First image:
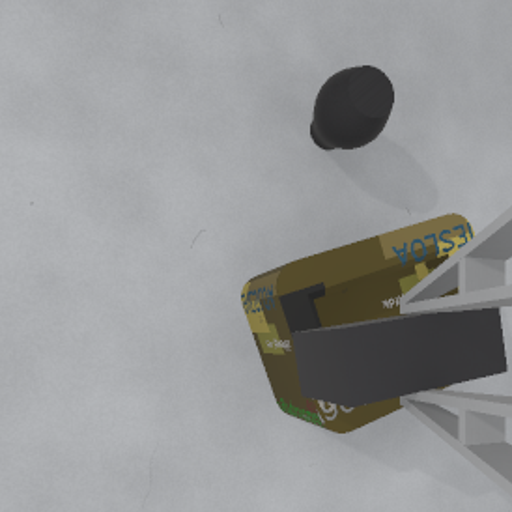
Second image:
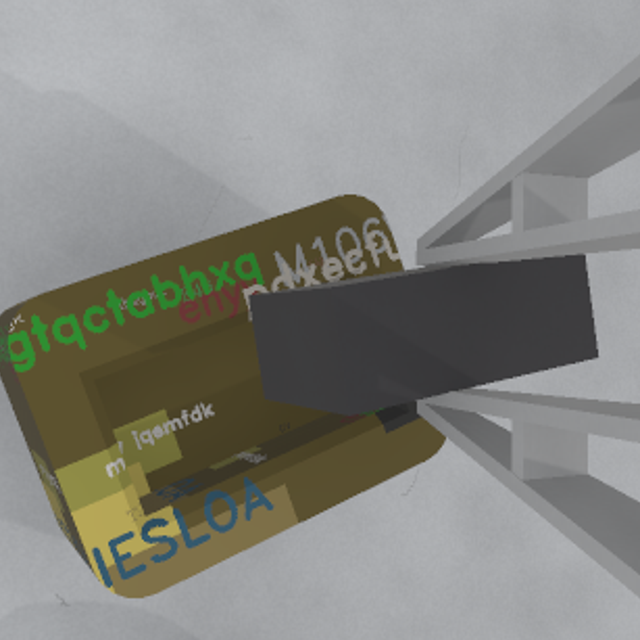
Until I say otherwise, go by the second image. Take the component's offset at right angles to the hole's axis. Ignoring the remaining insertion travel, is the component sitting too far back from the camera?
Yes.
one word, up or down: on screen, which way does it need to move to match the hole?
down
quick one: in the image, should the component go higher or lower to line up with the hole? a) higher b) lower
b
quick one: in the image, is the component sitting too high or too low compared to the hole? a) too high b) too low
a
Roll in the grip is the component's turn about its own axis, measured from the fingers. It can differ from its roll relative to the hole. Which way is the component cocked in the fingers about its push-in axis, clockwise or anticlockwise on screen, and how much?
anticlockwise, 10°
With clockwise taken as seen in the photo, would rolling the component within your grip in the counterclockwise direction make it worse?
Yes
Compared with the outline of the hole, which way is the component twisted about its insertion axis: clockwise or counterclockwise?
It's twisted clockwise.
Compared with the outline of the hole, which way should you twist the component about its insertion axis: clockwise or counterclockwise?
Twist it counterclockwise.
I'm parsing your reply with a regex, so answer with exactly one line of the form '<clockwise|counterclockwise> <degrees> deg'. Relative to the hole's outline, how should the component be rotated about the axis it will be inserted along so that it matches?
counterclockwise 10 deg
